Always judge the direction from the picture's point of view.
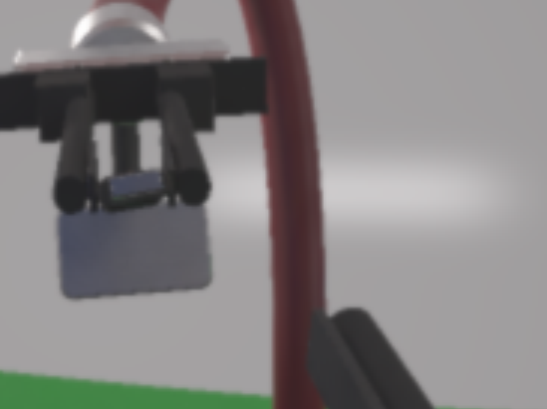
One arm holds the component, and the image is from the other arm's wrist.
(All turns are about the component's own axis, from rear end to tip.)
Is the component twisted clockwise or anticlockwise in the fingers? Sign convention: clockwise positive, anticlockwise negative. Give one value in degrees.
-6
